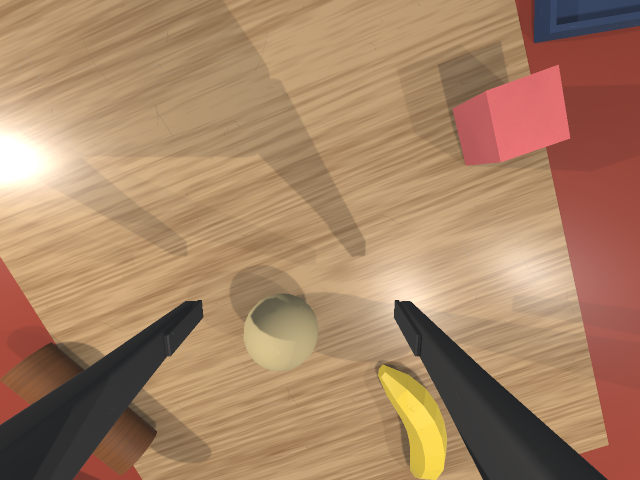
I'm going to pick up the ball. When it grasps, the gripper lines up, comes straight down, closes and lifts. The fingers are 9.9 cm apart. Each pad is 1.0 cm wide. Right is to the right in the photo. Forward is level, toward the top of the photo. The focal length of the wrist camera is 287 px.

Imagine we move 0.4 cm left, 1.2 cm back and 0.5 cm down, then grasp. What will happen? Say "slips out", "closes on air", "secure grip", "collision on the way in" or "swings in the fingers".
slips out

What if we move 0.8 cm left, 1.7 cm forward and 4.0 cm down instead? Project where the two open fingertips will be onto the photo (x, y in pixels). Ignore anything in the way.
[213, 256] and [367, 257]

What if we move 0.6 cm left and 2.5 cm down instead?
[209, 291] and [373, 291]

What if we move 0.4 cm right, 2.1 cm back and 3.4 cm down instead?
[231, 315] and [384, 315]

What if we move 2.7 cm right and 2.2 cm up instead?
[245, 329] and [467, 330]
